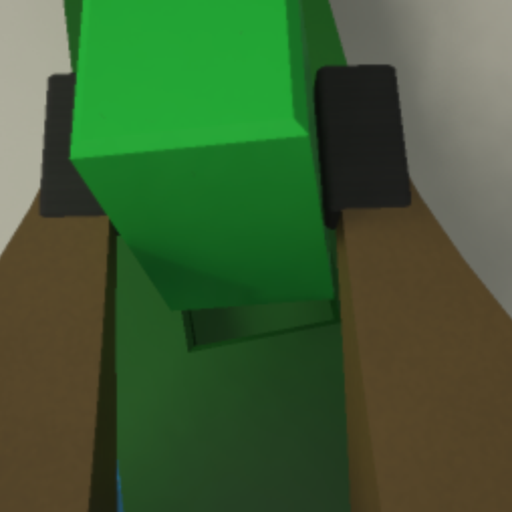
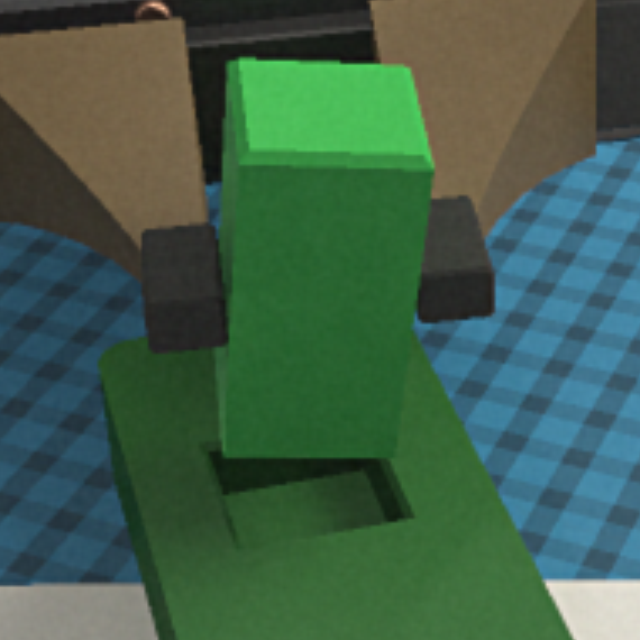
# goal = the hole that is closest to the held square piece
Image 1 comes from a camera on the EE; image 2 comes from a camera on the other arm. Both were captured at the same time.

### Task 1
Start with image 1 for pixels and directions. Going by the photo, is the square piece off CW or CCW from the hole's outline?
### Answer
It's off 9° CW.

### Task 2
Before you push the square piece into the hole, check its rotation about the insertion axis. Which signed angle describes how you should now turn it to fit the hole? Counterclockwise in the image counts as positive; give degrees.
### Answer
+9°

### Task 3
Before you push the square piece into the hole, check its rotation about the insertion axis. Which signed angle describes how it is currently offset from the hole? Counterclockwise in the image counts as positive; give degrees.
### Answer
-9°

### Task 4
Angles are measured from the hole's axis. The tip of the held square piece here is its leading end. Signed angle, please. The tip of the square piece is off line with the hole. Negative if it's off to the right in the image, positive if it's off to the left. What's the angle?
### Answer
-6°

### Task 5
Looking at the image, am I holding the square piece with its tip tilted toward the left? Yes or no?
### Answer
No

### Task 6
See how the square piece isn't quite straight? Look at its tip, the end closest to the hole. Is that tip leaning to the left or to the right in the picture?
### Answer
Right

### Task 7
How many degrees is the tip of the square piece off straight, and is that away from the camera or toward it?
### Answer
4°, toward the camera

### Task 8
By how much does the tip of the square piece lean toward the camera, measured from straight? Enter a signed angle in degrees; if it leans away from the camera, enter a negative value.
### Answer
4°

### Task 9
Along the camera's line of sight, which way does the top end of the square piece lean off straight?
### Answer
Away from the camera
